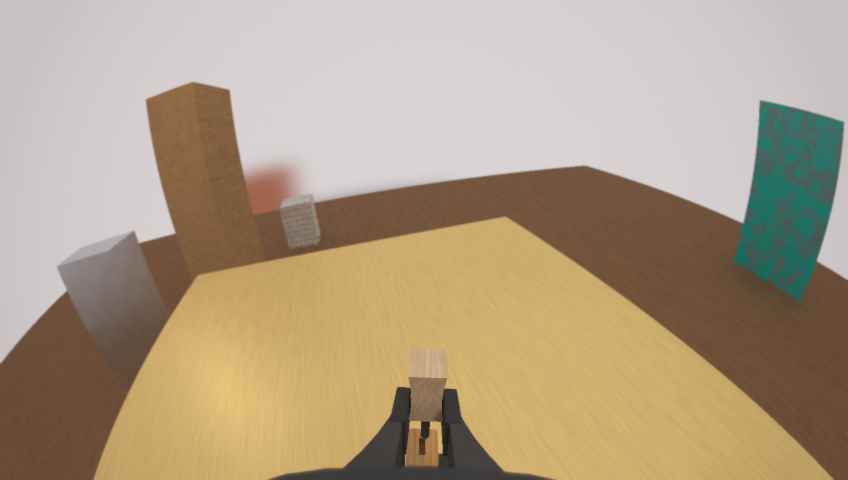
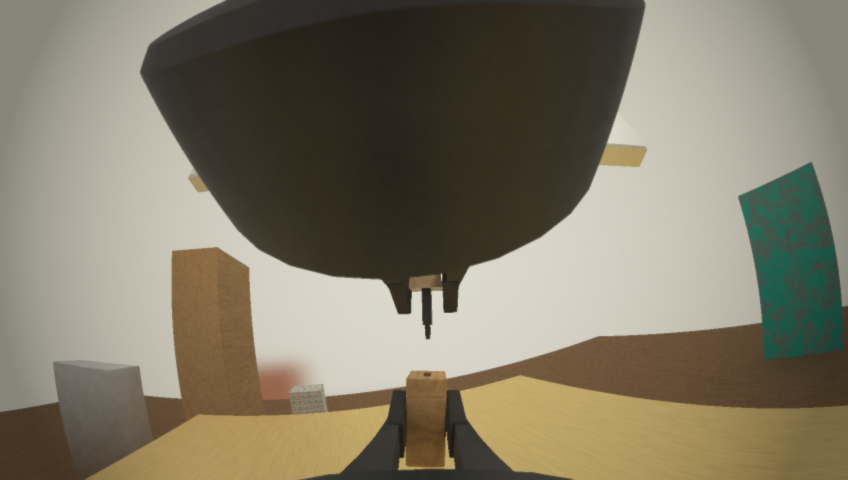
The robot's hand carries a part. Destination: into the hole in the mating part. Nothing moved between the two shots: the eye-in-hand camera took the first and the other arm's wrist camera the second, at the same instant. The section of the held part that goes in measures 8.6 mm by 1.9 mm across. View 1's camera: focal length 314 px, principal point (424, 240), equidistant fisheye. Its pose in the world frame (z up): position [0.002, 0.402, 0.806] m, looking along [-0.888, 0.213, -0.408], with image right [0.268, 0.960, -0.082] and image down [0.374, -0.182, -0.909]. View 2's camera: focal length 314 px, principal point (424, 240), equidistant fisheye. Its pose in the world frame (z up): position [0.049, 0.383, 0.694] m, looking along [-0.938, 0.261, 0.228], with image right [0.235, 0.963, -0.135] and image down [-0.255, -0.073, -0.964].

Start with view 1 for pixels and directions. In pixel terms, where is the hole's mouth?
(422, 446)

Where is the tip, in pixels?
(424, 433)

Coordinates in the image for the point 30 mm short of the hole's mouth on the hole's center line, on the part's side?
(426, 410)

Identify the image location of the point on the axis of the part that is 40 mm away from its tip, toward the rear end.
(427, 372)

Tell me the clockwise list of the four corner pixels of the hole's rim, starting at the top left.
(419, 437), (425, 438), (425, 455), (418, 454)

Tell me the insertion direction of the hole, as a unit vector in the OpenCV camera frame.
[-0.06, 0.93, 0.37]

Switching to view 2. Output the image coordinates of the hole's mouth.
(427, 374)

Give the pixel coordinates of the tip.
(428, 339)

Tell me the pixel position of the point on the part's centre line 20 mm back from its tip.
(426, 288)

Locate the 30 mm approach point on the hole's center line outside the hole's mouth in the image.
(427, 299)

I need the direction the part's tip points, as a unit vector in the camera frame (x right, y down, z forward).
[0.03, 0.96, -0.27]

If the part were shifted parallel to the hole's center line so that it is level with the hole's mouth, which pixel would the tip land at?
(427, 375)

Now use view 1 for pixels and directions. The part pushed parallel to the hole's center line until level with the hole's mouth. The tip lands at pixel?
(422, 449)

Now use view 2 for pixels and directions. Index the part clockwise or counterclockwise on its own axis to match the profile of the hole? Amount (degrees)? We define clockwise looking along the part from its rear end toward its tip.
counterclockwise, 1°

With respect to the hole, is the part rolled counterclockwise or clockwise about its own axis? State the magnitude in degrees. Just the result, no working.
clockwise, 1°

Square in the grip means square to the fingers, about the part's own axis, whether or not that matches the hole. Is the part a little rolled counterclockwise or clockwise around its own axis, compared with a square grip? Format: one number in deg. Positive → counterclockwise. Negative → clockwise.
0

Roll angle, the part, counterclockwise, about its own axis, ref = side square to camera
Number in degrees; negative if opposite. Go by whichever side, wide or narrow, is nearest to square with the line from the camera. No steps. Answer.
-3

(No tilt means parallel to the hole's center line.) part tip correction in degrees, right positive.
-2

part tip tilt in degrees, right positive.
2

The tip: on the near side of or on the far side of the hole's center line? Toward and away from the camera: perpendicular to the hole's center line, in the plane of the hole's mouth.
near side

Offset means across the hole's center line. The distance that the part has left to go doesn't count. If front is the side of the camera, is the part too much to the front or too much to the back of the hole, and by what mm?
Too much to the front, 1.5 mm.

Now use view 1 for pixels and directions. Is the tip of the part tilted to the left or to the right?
The tip is tilted to the right.
